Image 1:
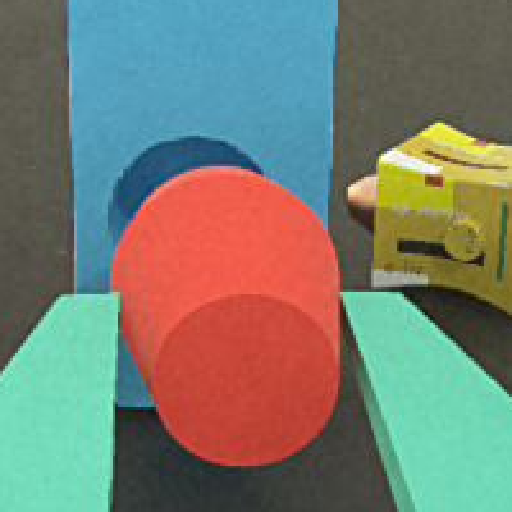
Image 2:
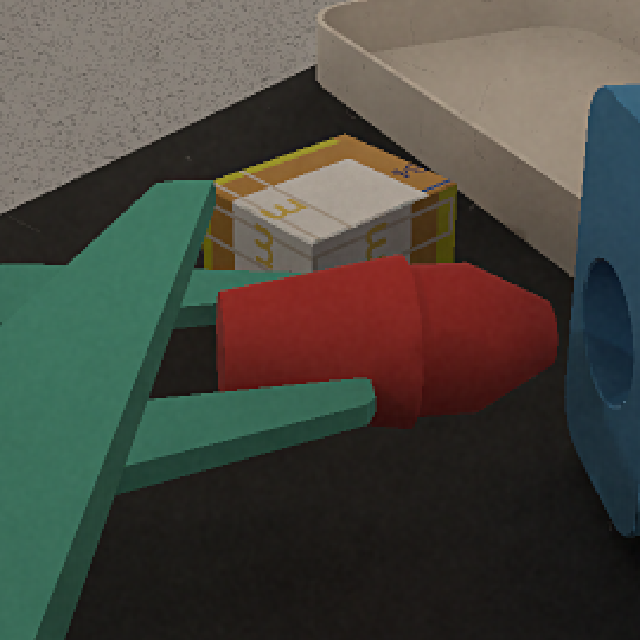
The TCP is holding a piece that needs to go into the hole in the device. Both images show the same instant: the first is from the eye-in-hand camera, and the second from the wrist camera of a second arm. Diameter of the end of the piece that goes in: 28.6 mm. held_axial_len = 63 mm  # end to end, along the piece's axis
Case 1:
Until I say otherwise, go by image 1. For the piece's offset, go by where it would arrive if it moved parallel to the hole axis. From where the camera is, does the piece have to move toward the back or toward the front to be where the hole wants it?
back
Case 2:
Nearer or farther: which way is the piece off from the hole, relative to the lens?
Nearer
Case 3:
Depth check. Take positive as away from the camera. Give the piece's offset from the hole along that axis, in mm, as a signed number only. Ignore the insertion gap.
-3
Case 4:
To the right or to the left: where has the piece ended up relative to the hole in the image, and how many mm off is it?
To the right, 3 mm
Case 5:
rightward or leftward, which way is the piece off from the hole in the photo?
rightward
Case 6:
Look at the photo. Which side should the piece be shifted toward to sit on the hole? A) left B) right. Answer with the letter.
A
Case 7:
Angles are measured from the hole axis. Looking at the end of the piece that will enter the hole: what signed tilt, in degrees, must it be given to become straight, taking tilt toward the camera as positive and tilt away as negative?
2.3°
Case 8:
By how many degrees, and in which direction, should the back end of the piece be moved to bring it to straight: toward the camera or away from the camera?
2.3°, away from the camera
